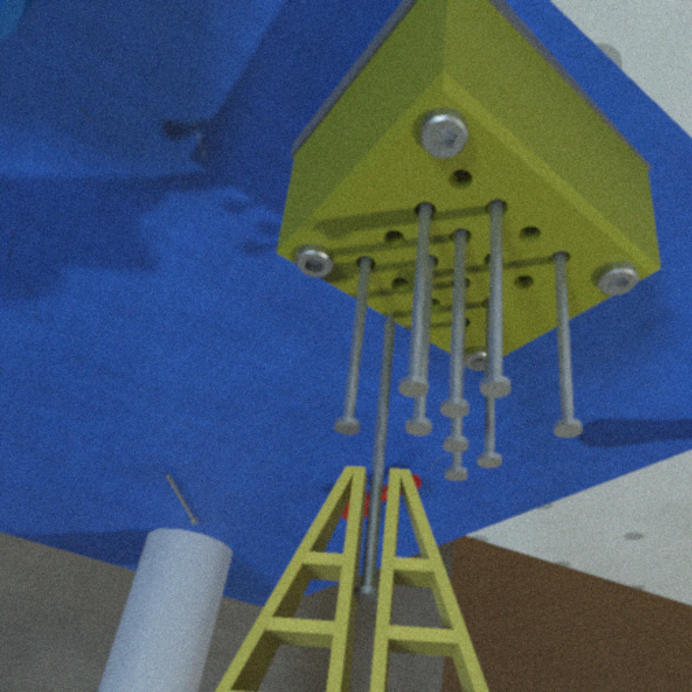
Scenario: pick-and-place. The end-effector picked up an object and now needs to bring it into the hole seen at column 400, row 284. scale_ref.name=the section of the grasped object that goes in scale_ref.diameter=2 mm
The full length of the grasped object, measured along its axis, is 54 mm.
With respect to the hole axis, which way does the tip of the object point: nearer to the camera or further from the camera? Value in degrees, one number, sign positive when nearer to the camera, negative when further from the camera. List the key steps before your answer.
If it were straight, the object would be seen about 51° from end-on
It's seen about 48° from end-on
Its back end leans 51 - 48 = 3° nearer to the camera, so its tip points further from the camera
Final answer: -3

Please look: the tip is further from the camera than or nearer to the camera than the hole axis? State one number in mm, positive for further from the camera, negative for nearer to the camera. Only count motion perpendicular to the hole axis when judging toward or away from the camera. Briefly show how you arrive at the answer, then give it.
Tip at (391, 312), hole at (400, 284)
Gap along the axis ≈ 9.5 mm
Pushed straight in, it lands at (394, 272)
Its miss has a component of 12.1 px nearer to the camera
Scale that way ≈ 3.67 px/mm
Offset = 12.1 / 3.67 = 3.3 mm
Final answer: -3.3
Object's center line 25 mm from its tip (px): (381, 429)
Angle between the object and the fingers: 3 degrees
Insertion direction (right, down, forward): [0.08, -0.91, 0.41]
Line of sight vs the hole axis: 49 degrees
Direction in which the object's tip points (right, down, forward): [0.07, -0.89, 0.45]
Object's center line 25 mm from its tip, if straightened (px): (380, 432)
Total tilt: 3 degrees
